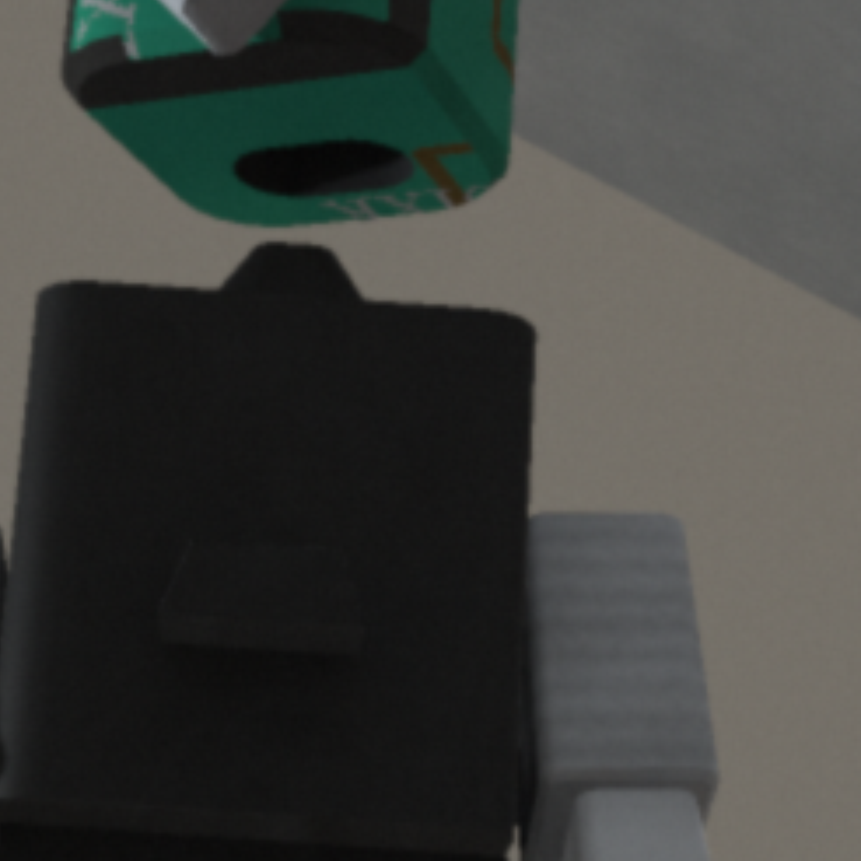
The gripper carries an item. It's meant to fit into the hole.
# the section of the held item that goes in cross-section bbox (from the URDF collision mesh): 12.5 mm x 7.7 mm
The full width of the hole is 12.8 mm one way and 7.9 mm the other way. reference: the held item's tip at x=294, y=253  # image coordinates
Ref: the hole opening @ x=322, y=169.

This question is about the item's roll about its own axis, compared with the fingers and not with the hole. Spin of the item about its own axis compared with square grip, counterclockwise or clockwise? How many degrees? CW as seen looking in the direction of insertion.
0°
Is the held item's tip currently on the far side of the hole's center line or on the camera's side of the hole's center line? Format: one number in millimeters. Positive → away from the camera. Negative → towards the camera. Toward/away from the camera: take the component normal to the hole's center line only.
-5.6
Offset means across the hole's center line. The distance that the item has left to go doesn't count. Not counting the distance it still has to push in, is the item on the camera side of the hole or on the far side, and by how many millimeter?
On the camera side, 5.6 mm.
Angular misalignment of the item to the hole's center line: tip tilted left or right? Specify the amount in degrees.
0°
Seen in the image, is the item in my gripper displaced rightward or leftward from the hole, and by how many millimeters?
Leftward, 1.4 mm
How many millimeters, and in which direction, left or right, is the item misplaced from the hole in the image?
1.4 mm, left
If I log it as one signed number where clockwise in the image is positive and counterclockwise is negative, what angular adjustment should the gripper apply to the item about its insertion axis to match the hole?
-24°
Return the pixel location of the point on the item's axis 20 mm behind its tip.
x=272, y=550
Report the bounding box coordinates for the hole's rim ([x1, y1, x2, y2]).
[232, 138, 413, 197]
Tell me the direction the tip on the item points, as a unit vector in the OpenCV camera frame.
[0.07, -0.96, 0.26]
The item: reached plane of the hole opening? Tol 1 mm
no
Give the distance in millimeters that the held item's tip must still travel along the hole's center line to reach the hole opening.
8.6 mm
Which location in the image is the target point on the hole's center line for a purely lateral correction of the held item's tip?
x=313, y=288
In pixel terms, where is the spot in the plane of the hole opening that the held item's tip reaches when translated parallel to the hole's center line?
x=304, y=130
